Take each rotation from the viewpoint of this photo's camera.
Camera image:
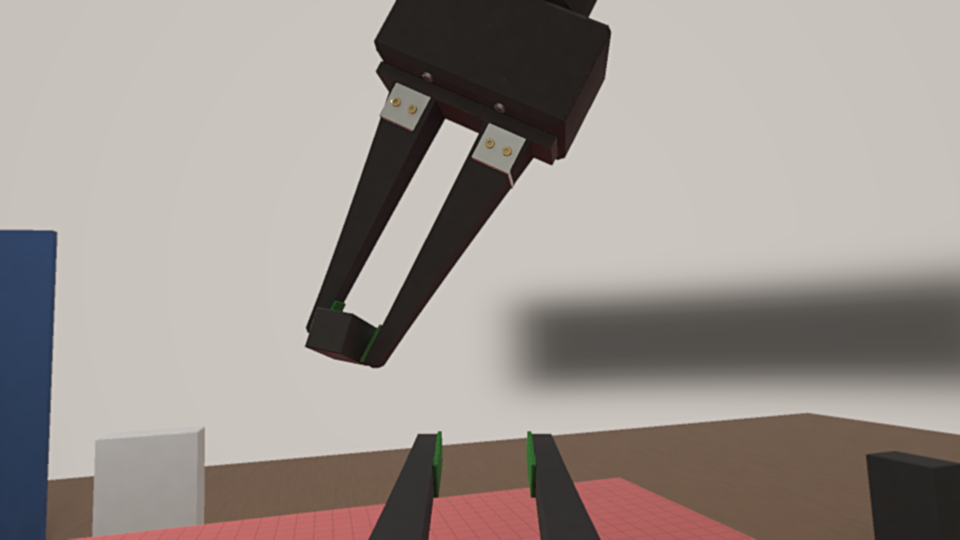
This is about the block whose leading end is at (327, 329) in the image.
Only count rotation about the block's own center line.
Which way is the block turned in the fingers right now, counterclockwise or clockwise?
Counterclockwise
